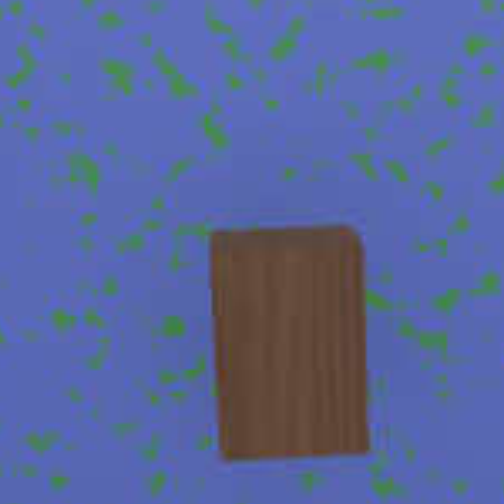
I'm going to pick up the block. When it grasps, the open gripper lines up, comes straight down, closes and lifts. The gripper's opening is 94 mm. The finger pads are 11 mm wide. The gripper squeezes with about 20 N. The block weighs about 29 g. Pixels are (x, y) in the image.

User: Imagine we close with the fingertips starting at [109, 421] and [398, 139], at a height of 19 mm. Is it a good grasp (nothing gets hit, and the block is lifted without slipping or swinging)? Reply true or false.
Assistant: false
